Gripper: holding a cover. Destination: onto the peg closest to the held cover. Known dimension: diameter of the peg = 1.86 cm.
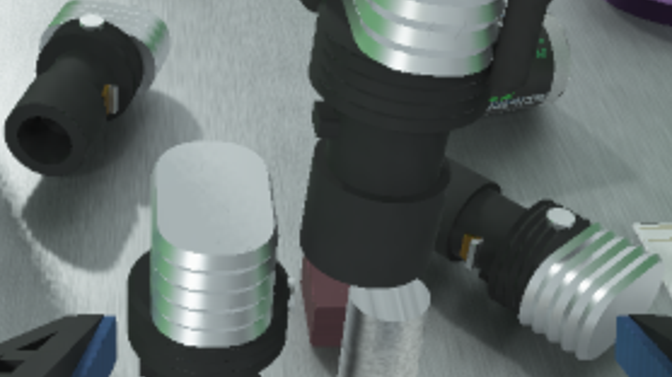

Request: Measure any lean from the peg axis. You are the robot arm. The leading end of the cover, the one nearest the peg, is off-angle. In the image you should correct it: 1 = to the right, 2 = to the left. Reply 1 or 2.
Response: 1
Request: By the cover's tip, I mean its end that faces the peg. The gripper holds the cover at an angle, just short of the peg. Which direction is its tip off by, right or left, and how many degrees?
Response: Left, 2.9 degrees
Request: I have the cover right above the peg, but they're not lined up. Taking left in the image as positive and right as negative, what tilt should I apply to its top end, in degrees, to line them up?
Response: 2.9°
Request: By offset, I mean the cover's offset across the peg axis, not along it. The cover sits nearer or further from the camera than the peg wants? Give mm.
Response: Nearer, 5.2 mm.
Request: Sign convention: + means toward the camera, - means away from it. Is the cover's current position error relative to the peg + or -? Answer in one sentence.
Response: The error is +.
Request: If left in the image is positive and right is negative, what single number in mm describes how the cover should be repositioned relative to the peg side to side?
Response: -7.1 mm
